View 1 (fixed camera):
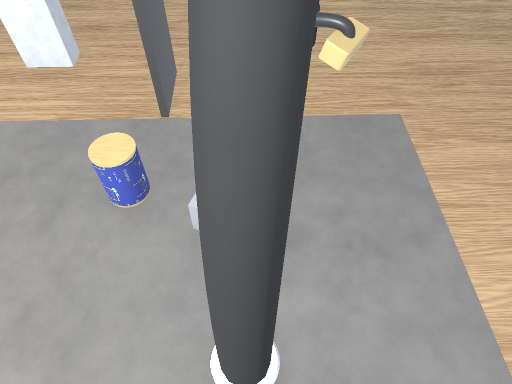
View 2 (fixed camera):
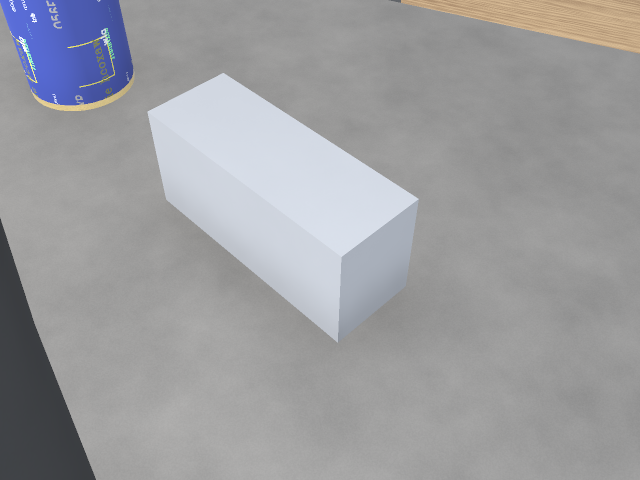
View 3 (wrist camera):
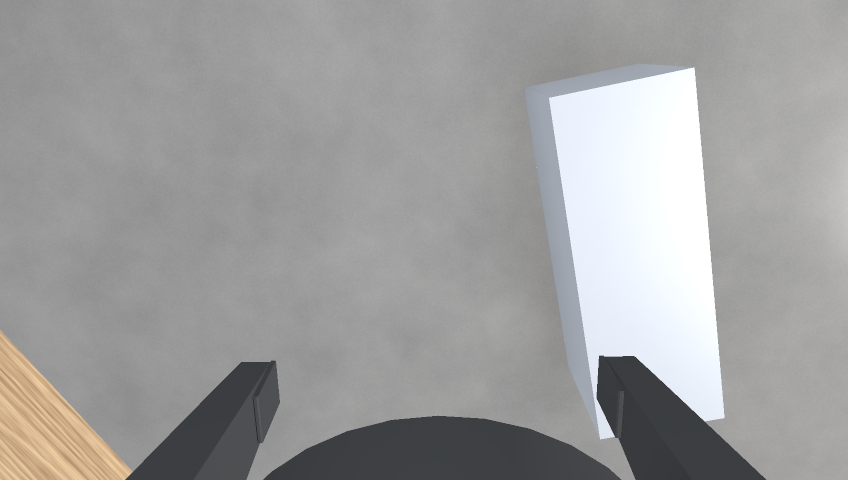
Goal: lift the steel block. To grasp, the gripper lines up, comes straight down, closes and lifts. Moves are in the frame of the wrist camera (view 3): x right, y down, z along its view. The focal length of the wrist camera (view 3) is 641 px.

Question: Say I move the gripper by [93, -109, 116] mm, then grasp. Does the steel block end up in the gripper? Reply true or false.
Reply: false

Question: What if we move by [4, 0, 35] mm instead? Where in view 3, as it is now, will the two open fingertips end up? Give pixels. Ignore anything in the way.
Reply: [325, 352] and [578, 348]

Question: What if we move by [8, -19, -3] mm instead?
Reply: [313, 289] and [639, 284]

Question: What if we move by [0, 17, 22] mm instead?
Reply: [299, 432] and [572, 429]

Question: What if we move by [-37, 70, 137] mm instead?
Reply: [263, 477] and [420, 475]

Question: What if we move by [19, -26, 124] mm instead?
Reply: [394, 247] and [560, 244]

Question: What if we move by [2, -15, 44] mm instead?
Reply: [321, 292] and [561, 288]
